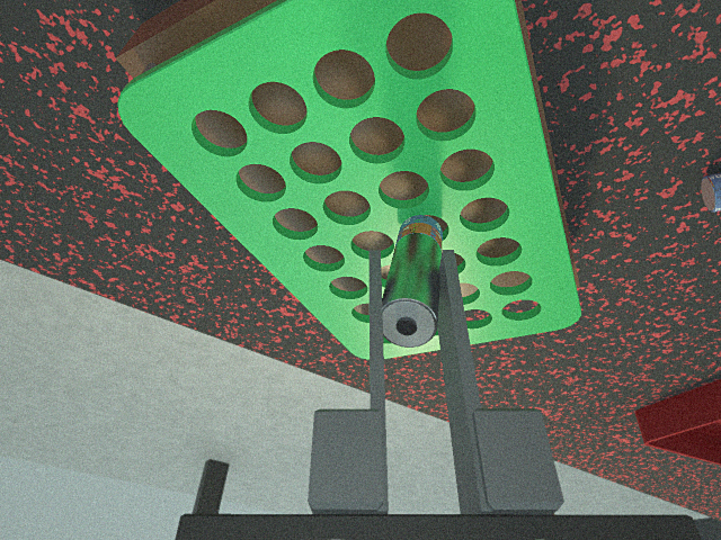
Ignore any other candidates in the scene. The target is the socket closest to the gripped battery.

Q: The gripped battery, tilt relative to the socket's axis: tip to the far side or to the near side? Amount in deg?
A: 23° to the far side

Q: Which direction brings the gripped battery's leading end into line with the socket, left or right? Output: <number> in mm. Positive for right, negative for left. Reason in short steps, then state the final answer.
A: Tip at [420, 234], socket at [425, 231]
Gap along the axis ≈ 2.7 mm
Pushed straight in, it lands at [420, 228]
Its miss has a component of 5.2 px left
Scale that way ≈ 3.04 px/mm
Offset = 5.2 / 3.04 = 1.7 mm
Final answer: 1.7

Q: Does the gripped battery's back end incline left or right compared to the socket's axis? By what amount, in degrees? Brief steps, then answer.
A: Tip at [420, 234]
50 mm back along its center line: [406, 324]
If it were straight, that would be at [423, 376]
The difference has a component of 14.4 px left
At about 4.06 px/mm, that's 14.4 / 4.06 = 3.5 mm
Its back end leans asin(3.5 / 50) = 4° that way, so its tip points right
Final answer: 4° left

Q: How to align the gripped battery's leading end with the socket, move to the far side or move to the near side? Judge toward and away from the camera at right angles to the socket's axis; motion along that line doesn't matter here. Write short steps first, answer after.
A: Tip at [420, 234], socket at [425, 231]
Gap along the axis ≈ 2.7 mm
Pushed straight in, it lands at [420, 228]
Its miss has a component of 2.7 px to the near side
Scale that way ≈ 2.06 px/mm
Offset = 2.7 / 2.06 = 1.3 mm
Final answer: far side
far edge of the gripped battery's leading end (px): [420, 254]
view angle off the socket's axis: 47°
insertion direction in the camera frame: [0.06, -0.79, 0.61]
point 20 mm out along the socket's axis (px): [427, 279]
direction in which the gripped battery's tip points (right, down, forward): [0.18, -0.49, 0.85]
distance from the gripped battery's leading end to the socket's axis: 2.2 mm
